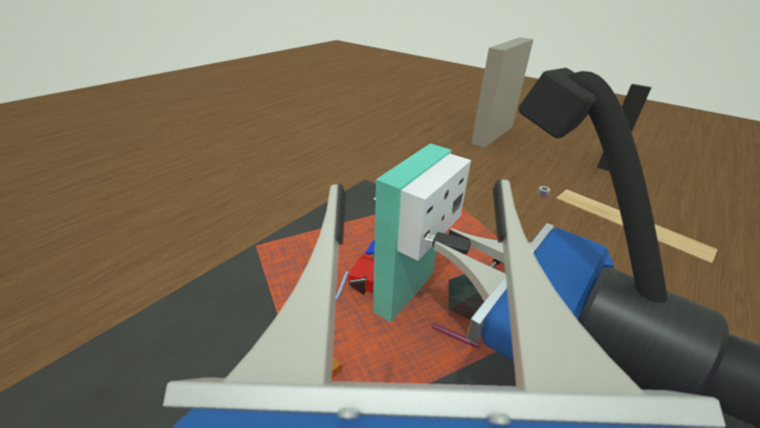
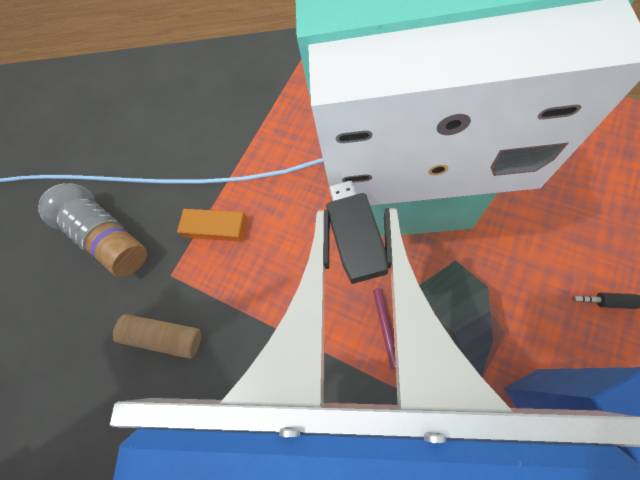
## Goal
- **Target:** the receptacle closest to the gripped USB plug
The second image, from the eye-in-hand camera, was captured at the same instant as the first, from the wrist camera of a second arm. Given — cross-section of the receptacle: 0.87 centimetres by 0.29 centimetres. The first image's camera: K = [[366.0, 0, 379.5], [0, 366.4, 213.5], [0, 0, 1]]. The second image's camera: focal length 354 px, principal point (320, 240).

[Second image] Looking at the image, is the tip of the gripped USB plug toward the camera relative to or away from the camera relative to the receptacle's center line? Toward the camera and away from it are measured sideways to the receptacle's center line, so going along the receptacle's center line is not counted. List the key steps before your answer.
The second image: tip at (340, 184), receptacle at (356, 178)
The first image: tip at (426, 236), receptacle at (426, 233)
Let g be the gap along the axis, d the offset away from the second image's camera, and s the offset to the right in the second image
s ≈ -5.8 mm
In the second image it looks 1.4 mm out along the axis: 0.86 g + 0.5 d + 0.01 s = 1.4
In the first image it looks 2.5 mm across the axis (down is positive): 0.77 d - 0.64 s = 2.5
Solving: g = 2.6 mm, d = -1.6 mm
Answer: Toward
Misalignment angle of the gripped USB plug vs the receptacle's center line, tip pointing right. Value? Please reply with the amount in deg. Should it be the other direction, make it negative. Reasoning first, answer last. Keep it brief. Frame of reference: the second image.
Tip at (340, 184)
30 mm back along its center line: (365, 264)
If it were straight, that would be at (347, 269)
The difference has a component of 19.1 px right
At about 3.25 px/mm, that's 19.1 / 3.25 = 5.9 mm
Its tail end leans asin(5.9 / 30) = 11° that way, so its tip points left
Answer: -11
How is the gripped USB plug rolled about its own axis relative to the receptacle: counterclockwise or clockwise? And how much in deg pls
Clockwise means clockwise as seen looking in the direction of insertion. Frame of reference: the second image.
Clockwise, 1 degree
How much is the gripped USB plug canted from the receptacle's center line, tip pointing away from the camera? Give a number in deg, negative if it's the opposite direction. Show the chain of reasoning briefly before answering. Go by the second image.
If it were straight, the gripped USB plug would be seen about 61° from end-on
It's seen about 58° from end-on
Its tail end leans 61 - 58 = 3° toward the camera, so its tip points away from the camera
Answer: 3
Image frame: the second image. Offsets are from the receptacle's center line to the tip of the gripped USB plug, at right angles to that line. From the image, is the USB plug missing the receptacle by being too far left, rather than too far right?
Yes
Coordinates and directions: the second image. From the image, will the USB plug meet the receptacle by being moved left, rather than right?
No
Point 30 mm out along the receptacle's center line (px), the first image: (460, 248)
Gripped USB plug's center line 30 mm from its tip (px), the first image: (463, 246)
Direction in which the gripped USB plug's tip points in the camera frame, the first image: [-0.91, -0.22, 0.35]
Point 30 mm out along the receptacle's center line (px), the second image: (364, 261)
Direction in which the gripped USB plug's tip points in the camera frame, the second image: [-0.23, -0.88, 0.42]
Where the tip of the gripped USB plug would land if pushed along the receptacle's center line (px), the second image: (340, 178)
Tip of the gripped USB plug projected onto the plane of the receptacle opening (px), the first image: (423, 235)
